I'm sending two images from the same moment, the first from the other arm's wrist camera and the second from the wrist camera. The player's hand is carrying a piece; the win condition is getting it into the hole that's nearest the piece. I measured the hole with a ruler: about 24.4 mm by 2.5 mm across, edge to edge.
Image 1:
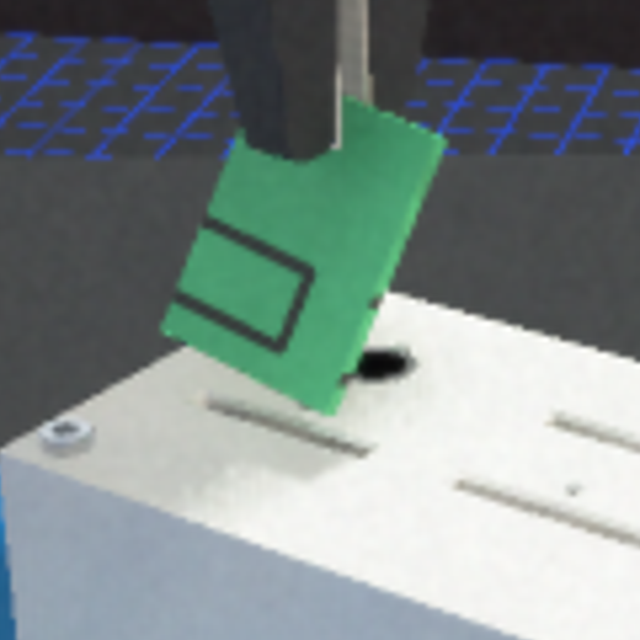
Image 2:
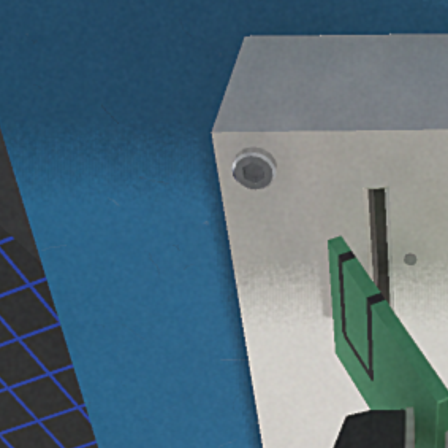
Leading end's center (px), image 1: x=246, y=373
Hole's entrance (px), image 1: x=281, y=422
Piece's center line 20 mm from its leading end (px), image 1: x=313, y=203
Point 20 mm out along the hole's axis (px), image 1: x=271, y=258
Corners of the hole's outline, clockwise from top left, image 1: x=191, y=400, x=205, y=391, x=375, y=446, x=361, y=455
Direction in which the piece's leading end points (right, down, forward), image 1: [-0.37, 0.92, 0.14]
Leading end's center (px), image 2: x=337, y=296
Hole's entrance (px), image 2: x=379, y=259
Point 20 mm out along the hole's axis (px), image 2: x=374, y=343
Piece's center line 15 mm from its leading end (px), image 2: x=382, y=366
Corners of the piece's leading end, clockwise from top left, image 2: x=326, y=239, x=340, y=234, x=346, y=347, x=334, y=352
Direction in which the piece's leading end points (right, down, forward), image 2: [-0.48, -0.65, 0.59]
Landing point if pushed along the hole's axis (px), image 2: x=341, y=262
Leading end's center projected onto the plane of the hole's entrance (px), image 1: x=250, y=444

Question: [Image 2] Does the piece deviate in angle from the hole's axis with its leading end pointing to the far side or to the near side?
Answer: Near side

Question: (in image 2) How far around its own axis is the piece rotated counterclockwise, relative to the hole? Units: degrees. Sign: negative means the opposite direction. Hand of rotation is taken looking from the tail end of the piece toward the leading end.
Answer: 0

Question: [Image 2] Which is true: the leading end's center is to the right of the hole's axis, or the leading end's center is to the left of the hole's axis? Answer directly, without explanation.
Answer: Left

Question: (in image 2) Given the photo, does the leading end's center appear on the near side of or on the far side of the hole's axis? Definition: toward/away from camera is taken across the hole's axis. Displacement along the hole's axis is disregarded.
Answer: Far side

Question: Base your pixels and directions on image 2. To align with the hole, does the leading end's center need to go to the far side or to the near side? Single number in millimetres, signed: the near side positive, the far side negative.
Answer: 1.3

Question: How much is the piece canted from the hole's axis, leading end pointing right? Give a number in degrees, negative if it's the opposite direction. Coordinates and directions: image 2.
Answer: -29
